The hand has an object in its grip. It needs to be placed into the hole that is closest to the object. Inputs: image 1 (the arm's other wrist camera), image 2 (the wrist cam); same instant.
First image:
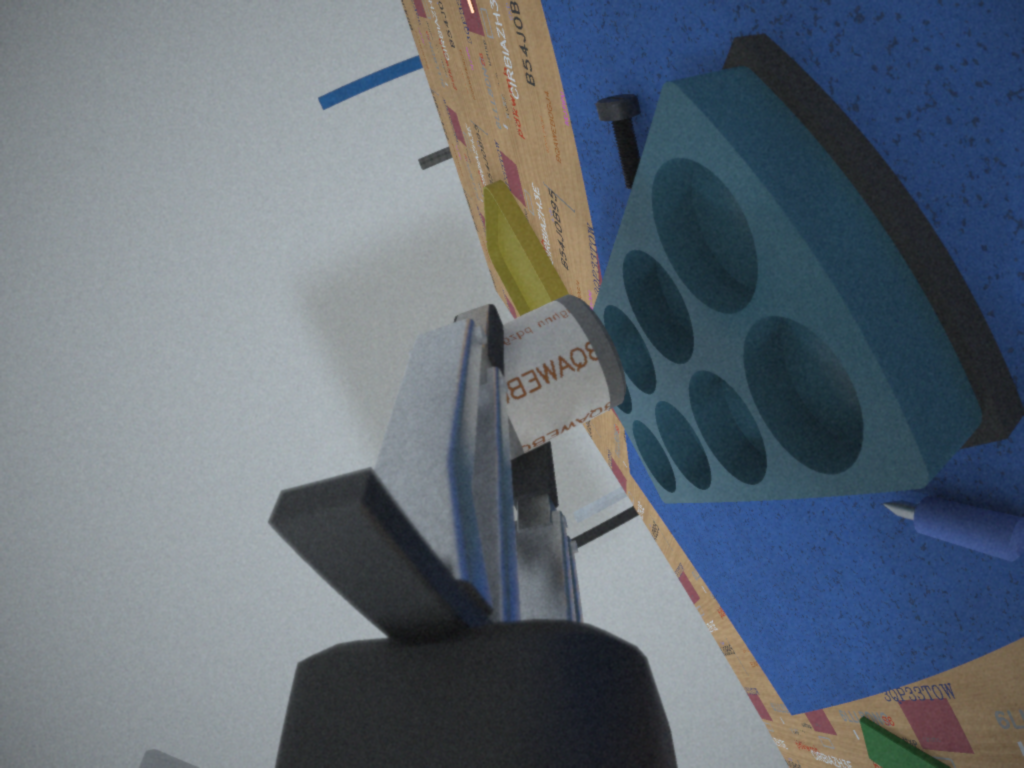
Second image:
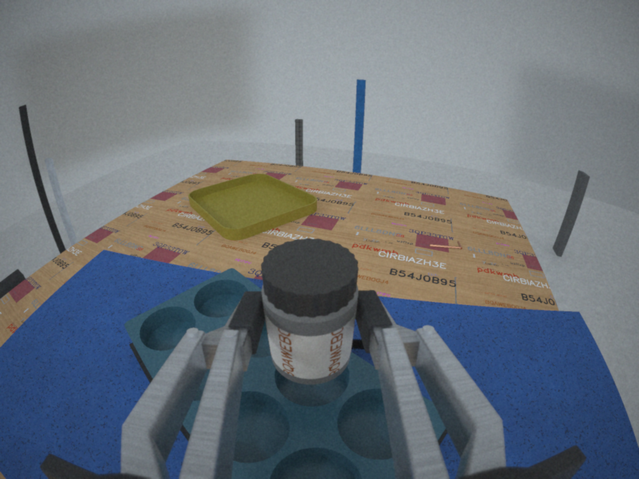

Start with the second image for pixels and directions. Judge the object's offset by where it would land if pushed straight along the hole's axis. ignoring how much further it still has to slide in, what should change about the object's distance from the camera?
make it farther
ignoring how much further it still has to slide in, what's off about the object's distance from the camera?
it's too close
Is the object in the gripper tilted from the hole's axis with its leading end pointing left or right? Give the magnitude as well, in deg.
0°
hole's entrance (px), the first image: [656, 307]
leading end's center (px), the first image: [597, 347]
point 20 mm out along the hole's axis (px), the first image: [613, 328]
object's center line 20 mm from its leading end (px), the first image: [548, 371]
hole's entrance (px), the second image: [312, 374]
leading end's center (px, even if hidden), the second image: [310, 353]
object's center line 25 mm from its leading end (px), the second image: [310, 324]
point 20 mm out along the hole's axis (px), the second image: [311, 356]
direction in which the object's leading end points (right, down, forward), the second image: [-0.01, 0.86, 0.51]
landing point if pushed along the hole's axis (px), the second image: [311, 381]
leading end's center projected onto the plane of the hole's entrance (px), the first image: [664, 314]
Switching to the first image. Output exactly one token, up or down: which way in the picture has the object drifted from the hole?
down
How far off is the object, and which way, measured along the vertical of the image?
3.7 mm toward the bottom
